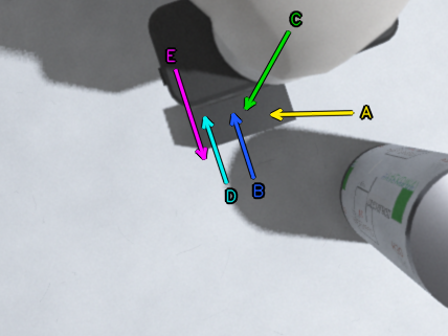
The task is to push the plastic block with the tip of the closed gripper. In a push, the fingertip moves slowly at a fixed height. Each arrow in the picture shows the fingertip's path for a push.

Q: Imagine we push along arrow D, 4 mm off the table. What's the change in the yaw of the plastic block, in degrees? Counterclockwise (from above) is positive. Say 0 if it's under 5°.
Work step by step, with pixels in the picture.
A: The push goes from [226, 182] to [205, 118].
In the picture, it goes mostly up.
The center of mass is at [240, 116].
The push's line passes left of the center of mass.
Pushing up, left of the center of mass, turns it clockwise.
Answer: -37
